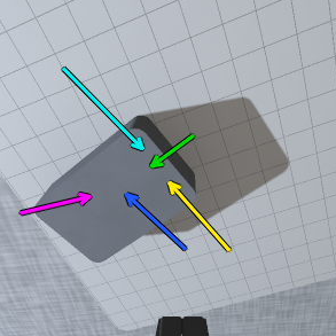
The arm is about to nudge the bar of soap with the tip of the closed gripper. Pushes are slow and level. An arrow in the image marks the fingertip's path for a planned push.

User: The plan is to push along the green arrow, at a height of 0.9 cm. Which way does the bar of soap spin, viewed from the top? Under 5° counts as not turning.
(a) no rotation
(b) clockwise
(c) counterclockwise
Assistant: a

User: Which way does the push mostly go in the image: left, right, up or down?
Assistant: left
